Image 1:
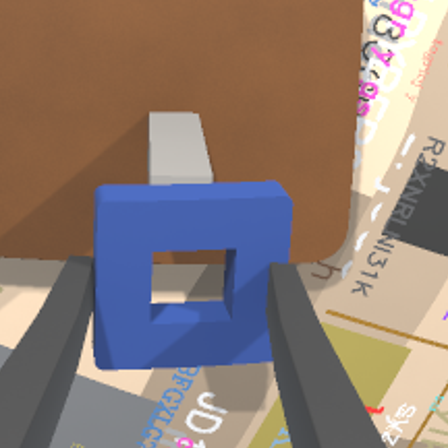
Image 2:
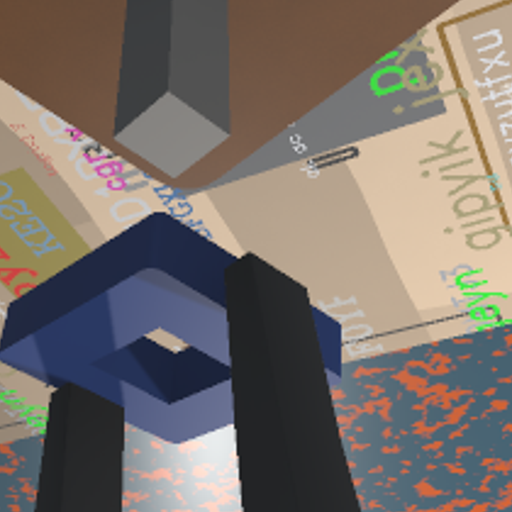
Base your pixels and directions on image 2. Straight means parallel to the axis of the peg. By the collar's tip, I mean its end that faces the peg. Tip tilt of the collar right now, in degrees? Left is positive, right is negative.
-4°
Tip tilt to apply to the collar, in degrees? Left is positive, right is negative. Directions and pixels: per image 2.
+4°
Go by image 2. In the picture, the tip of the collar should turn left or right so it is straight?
left
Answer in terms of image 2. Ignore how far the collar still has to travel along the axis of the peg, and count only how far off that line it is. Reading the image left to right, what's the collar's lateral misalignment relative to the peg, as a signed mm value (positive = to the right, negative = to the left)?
+1.3 mm
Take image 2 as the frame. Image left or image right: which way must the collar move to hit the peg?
Image left
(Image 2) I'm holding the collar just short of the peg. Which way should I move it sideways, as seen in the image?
Left.
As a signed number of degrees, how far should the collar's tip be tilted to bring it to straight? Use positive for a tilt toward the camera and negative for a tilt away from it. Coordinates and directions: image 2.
-5°
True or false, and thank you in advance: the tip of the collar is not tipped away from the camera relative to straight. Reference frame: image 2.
True
